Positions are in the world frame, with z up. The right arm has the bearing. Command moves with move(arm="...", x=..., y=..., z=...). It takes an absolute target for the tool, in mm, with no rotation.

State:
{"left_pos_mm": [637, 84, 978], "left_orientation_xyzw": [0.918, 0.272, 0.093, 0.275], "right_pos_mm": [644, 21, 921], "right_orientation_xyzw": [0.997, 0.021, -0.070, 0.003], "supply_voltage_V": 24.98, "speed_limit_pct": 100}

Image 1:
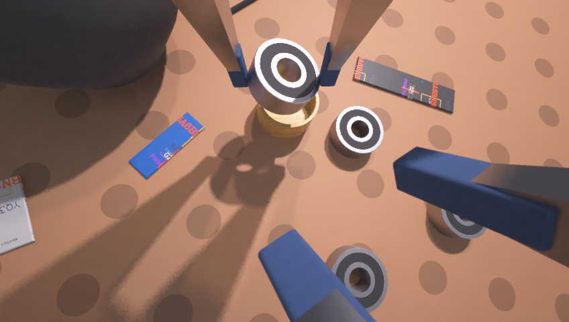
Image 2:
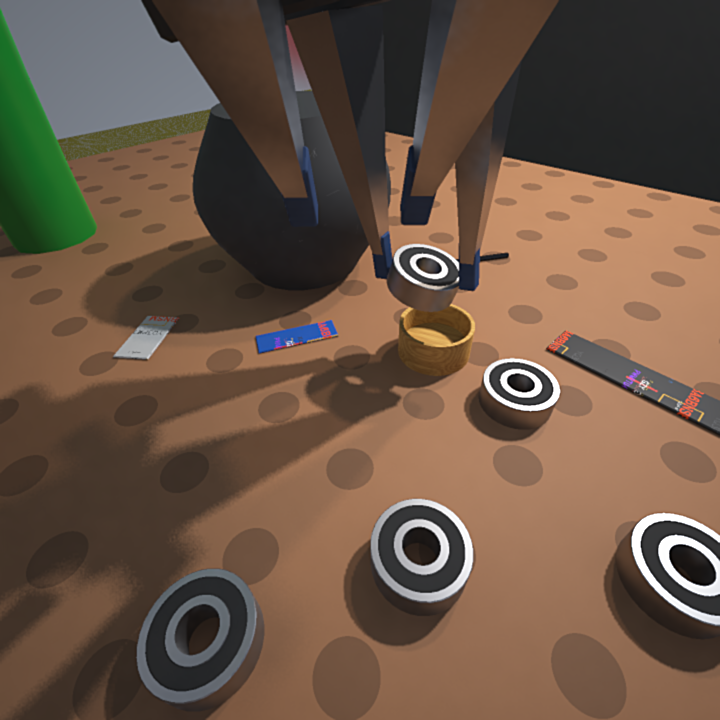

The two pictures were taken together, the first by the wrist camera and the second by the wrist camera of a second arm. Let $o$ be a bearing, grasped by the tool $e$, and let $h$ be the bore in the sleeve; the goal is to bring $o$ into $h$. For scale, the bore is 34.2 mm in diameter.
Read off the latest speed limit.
100%
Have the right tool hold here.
move(arm="right", x=644, y=21, z=921)
